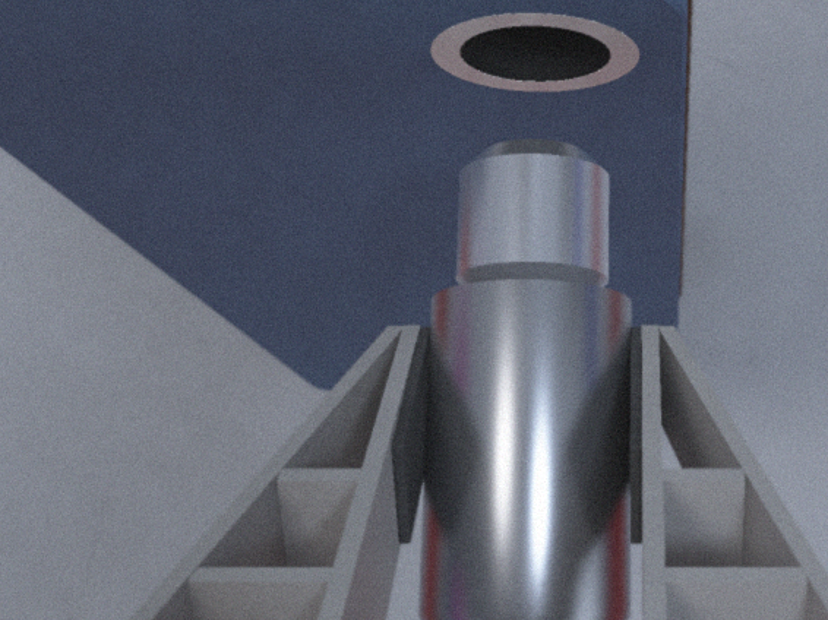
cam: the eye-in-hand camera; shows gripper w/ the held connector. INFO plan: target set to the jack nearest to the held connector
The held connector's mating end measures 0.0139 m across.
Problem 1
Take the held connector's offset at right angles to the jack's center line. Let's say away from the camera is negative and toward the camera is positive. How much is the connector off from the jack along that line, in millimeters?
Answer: -0.9 mm
